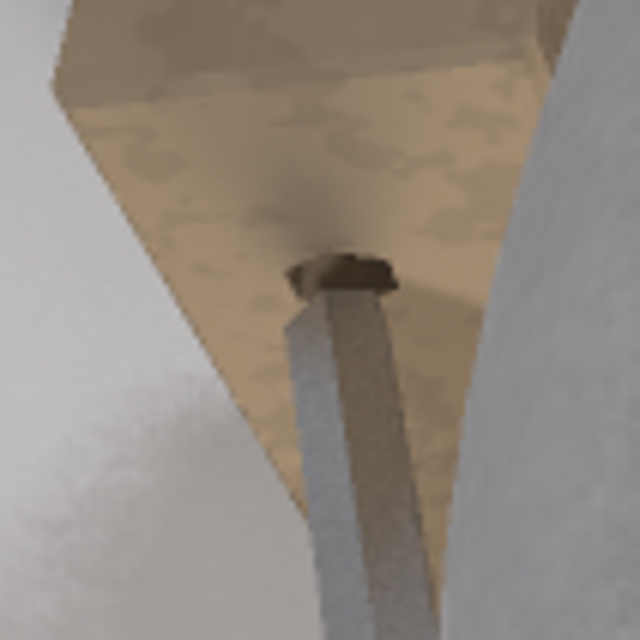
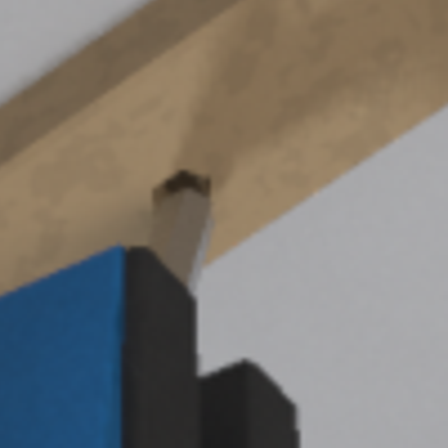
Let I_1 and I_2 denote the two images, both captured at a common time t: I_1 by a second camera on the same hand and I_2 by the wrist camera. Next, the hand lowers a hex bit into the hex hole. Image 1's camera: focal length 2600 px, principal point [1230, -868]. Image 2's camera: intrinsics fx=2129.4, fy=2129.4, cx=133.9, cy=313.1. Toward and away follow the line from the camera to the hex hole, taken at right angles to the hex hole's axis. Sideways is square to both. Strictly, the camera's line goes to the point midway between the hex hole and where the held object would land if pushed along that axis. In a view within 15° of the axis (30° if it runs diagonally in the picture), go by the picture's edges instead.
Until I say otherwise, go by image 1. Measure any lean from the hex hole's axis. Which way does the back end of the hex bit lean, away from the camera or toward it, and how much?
Toward the camera, 23 degrees.
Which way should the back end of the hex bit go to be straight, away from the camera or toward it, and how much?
Away from the camera, 23 degrees.
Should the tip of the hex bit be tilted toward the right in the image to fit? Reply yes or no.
yes
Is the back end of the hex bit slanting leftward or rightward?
It slants rightward.
